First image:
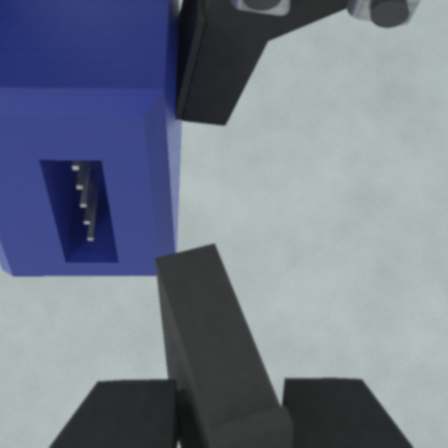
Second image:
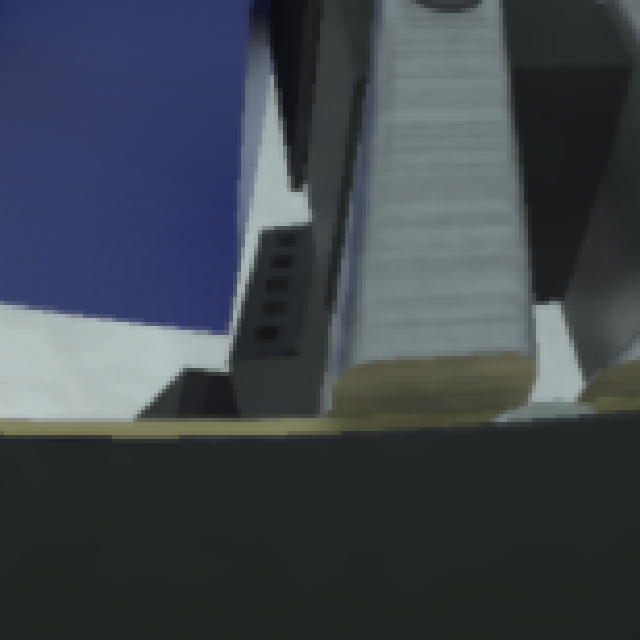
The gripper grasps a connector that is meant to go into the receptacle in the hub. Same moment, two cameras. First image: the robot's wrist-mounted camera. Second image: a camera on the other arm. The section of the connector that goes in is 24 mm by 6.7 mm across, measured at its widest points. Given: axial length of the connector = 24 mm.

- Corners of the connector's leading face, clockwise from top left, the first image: [153, 256], [214, 241], [221, 374], [168, 389]
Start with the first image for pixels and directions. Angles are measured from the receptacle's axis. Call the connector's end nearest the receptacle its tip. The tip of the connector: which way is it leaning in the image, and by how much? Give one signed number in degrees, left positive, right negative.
15°
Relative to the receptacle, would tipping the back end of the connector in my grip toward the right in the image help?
No
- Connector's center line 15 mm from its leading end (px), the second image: [305, 403]
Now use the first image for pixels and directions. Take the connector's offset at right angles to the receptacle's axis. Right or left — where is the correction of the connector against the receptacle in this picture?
Left
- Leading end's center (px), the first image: [190, 320]
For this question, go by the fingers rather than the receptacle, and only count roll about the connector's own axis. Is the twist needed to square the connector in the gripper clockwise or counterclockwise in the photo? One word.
clockwise
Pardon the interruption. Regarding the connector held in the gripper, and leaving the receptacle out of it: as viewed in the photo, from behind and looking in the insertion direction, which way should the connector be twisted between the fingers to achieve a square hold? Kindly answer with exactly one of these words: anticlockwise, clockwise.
clockwise
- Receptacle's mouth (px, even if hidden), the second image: [137, 149]
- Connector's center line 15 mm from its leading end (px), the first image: [228, 431]
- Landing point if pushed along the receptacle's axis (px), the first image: [192, 211]
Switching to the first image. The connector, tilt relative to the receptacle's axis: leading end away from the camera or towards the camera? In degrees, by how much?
Away, 16°
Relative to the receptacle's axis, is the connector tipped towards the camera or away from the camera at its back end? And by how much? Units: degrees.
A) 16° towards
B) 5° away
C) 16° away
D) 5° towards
A
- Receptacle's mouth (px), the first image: [82, 215]
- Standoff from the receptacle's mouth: 14.6 mm
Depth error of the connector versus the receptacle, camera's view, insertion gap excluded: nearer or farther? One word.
nearer
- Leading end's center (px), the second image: [277, 284]
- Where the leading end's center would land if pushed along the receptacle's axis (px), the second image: [288, 173]
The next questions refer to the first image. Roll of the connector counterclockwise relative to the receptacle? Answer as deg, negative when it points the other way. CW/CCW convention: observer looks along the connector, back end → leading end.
0
